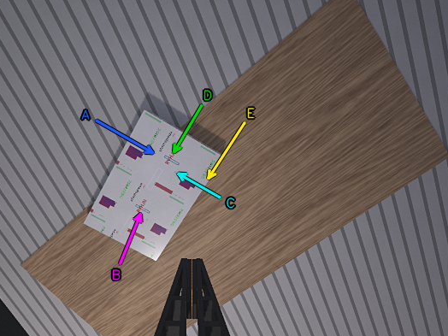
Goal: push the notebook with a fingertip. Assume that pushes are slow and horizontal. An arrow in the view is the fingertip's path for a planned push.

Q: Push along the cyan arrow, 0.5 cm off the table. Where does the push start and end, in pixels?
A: From [219, 197] to [178, 173]

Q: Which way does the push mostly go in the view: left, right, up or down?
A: left

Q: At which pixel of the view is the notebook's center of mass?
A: [151, 189]

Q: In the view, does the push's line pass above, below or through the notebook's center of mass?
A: Above it

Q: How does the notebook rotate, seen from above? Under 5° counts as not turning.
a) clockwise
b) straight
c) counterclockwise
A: c
